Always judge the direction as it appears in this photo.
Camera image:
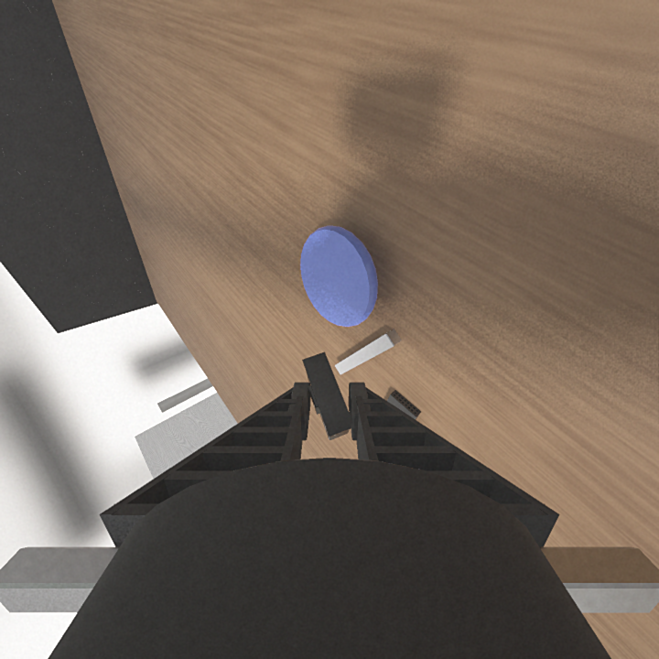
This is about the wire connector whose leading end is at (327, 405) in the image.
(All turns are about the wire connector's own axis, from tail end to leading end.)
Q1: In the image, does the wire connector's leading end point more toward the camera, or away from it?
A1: Away
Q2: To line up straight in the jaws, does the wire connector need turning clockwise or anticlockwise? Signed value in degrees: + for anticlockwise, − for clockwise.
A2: -21
